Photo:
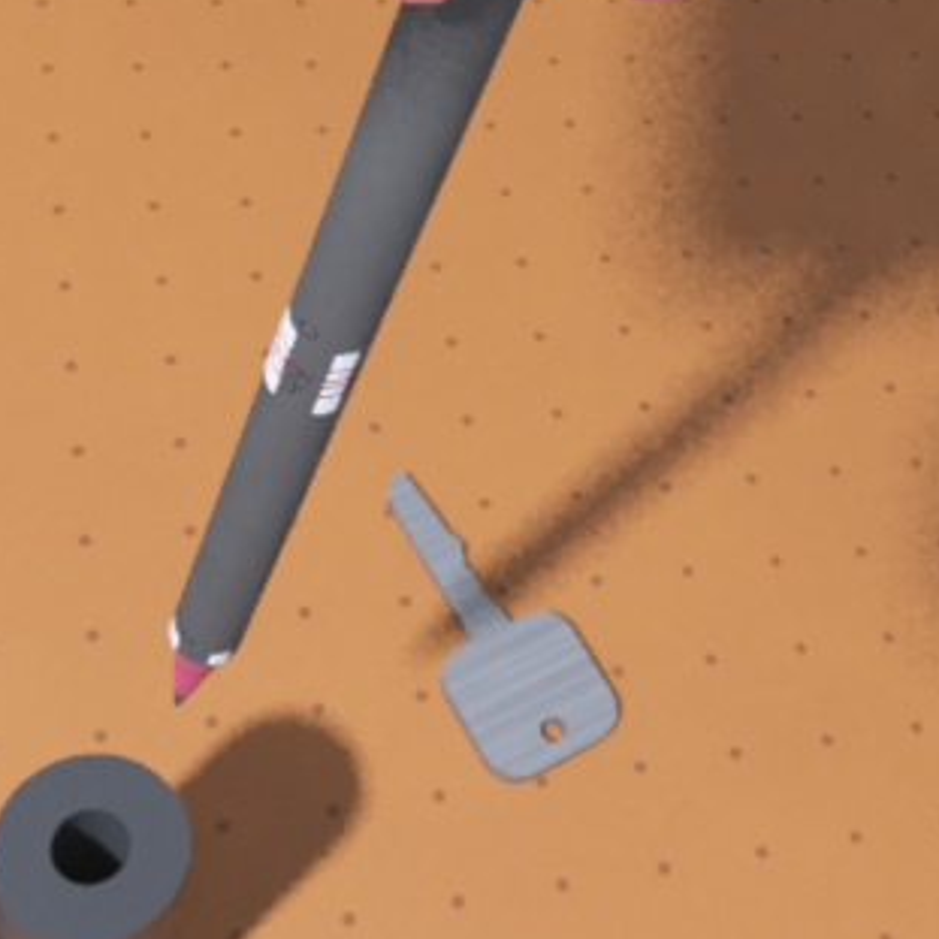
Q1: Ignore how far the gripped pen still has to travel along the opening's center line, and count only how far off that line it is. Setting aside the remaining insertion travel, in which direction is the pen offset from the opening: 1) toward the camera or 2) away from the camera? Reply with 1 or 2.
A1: 2

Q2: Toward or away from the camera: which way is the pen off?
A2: Away from the camera

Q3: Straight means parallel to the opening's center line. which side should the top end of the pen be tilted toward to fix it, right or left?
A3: left

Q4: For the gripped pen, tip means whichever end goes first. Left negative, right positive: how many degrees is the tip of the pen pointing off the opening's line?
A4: -6°

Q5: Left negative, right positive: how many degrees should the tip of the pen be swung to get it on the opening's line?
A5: 6°

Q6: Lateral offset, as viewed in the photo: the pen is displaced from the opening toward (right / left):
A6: Right

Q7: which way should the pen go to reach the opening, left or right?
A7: left
